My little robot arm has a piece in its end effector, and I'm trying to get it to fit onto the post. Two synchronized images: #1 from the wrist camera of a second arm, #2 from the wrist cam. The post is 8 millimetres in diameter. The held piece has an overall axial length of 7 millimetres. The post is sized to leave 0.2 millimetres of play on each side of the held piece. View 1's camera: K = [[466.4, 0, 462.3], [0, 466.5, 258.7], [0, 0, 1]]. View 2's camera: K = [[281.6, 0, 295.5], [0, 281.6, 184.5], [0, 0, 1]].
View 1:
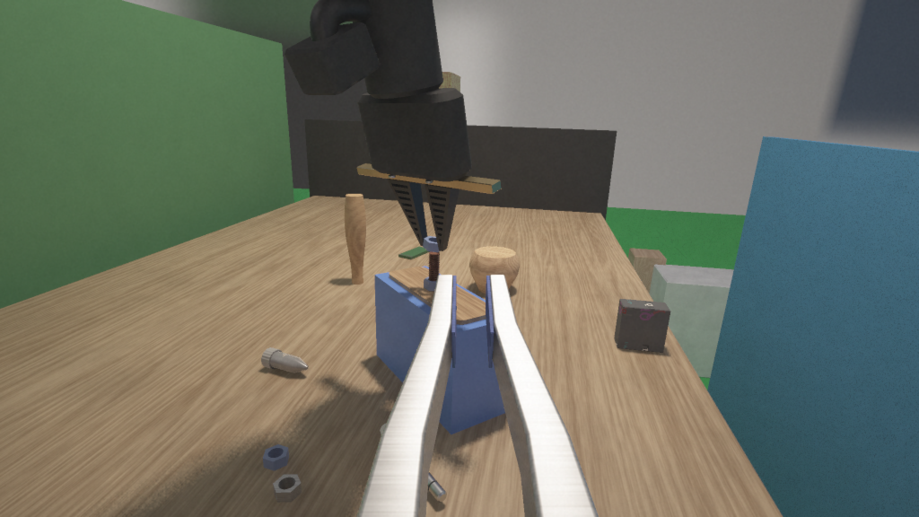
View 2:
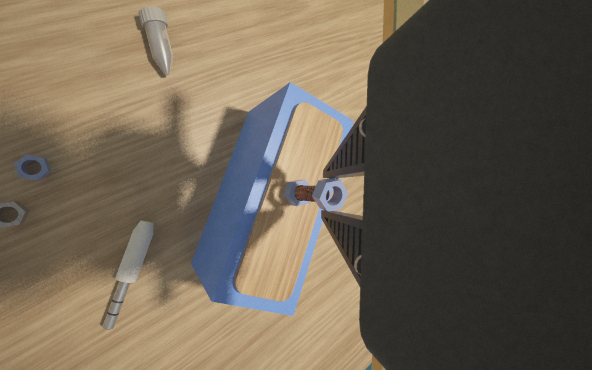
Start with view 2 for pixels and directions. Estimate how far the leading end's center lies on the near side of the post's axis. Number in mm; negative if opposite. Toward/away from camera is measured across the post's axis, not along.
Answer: 1
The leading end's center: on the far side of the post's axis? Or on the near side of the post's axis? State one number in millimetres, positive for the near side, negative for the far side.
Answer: 1
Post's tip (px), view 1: (434, 252)
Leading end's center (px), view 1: (432, 248)
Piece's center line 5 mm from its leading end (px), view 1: (433, 242)
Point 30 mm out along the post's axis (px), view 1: (434, 211)
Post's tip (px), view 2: (323, 194)
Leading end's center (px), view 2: (325, 192)
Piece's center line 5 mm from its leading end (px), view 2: (331, 195)
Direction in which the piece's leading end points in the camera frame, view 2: [-0.45, -0.18, 0.87]
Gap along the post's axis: 3 mm
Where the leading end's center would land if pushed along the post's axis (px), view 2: (321, 192)
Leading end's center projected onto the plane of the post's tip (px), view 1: (432, 252)
